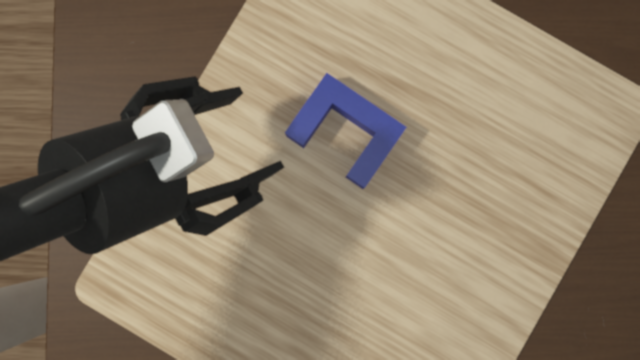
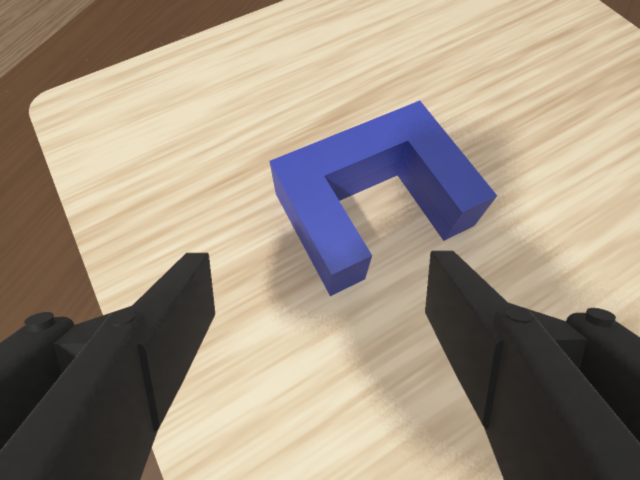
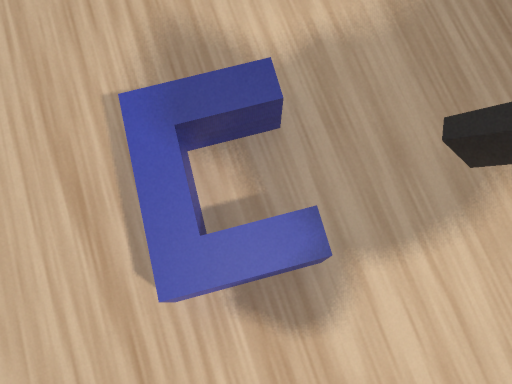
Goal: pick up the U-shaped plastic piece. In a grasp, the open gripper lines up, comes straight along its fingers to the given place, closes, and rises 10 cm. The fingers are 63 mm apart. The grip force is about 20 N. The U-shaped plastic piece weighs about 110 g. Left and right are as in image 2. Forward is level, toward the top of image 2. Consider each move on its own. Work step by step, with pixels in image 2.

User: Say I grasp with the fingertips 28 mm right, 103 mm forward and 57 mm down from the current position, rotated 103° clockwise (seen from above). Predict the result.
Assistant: Open fingertips: (362, 184) and (382, 93)
Their height above the table: 25 mm
Way in: a finger hits the U-shaped plastic piece at (322, 177).
Answer: A finger hits the U-shaped plastic piece on the way in.

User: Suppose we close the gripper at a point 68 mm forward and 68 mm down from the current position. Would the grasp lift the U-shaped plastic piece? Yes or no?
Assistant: Open fingertips: (258, 203) and (379, 202)
Their height above the table: 15 mm
Way in: clear.
The fingers overlap it by 34 mm from their tips.
Width at the pads: 40 mm
Once gripped, the pads press on it head-on.
Weight: about 110 g
Center of mass: (370, 185)
The pads can hold that.
Answer: Yes

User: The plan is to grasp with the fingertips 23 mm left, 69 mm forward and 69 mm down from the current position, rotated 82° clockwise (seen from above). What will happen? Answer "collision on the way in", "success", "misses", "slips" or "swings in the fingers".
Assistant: Open fingertips: (270, 154) and (282, 256)
Their height above the table: 14 mm
Way in: clear.
The fingers overlap it by 9 mm from their tips.
They meet a corner or a slope.
That's too steep for friction to hold.
Answer: slips

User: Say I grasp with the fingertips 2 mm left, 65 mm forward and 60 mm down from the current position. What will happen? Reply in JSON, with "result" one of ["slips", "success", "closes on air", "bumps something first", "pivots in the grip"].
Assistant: Open fingertips: (252, 199) and (378, 199)
Their height above the table: 23 mm
Way in: clear.
The fingers overlap it by 22 mm from their tips.
Width at the pads: 36 mm
Once gripped, the pads press on it head-on.
Weight: about 110 g
Center of mass: (370, 185)
The pads can hold that.
Answer: {"result": "success"}

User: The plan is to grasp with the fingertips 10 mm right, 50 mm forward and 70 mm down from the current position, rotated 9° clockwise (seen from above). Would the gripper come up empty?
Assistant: Open fingertips: (278, 226) and (402, 243)
Their height above the table: 12 mm
Way in: clear.
The fingers overlap it by 33 mm from their tips.
Width at the pads: 39 mm
Once gripped, the pads press on it head-on.
Weight: about 110 g
Center of mass: (370, 185)
The pads can hold that.
Answer: No

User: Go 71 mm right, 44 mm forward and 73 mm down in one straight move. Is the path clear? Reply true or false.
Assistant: Path of the gripper's tip: (320, 284) to (460, 248)
Height above the table: 82 mm to 9 mm
After 71 mm, a finger hits the U-shaped plastic piece at (336, 272).
Answer: false

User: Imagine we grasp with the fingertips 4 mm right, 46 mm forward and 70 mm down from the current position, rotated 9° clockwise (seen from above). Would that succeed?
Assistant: Open fingertips: (266, 232) and (390, 250)
Their height above the table: 13 mm
Way in: clear.
The fingers overlap it by 29 mm from their tips.
Width at the pads: 37 mm
Once gripped, the pads press on it head-on.
Weight: about 110 g
Center of mass: (370, 185)
The pads can hold that.
Answer: Yes.

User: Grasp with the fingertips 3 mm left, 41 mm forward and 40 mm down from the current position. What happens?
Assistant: Open fingertips: (238, 223) and (385, 223)
Their height above the table: 43 mm
Way in: clear.
Between the pads: nothing. They close 6 mm short of it.
Answer: The fingers miss it, and close on air.
